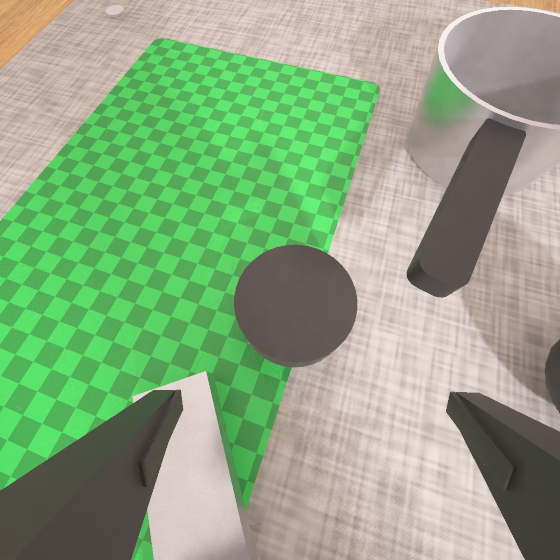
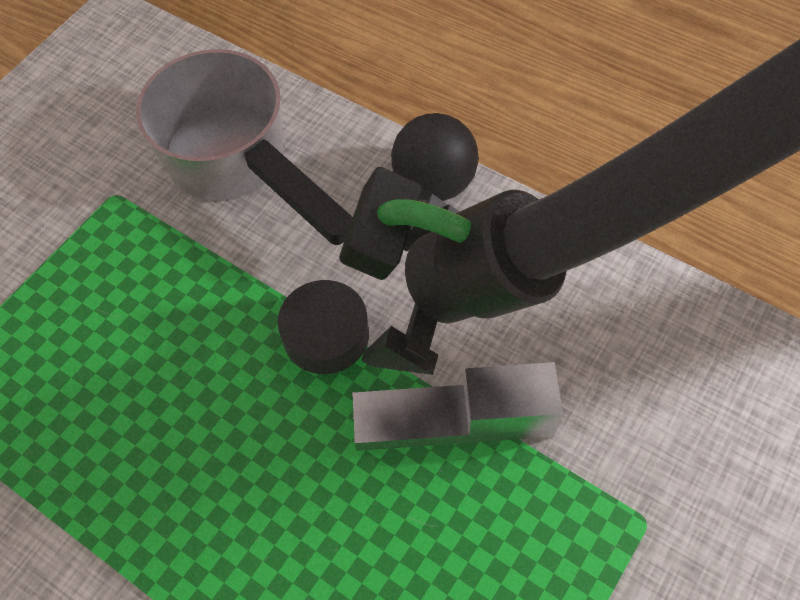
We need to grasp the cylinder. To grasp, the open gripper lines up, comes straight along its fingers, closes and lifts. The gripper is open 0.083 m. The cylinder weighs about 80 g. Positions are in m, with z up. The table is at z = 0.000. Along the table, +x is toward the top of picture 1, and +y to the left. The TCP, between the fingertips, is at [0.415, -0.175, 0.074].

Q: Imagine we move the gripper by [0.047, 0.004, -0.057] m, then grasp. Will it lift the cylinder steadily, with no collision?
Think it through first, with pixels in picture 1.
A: Open fingertips: [219, 307] and [366, 307]
Their height above the table: 0.017 m
Way in: clear.
The fingers overlap it by 0.015 m from their tips.
Width at the pads: 0.065 m
Once gripped, the pads press on it head-on.
Weight: about 80 g
Center of mass: [294, 305]
The pads can hold that.
Answer: Yes.
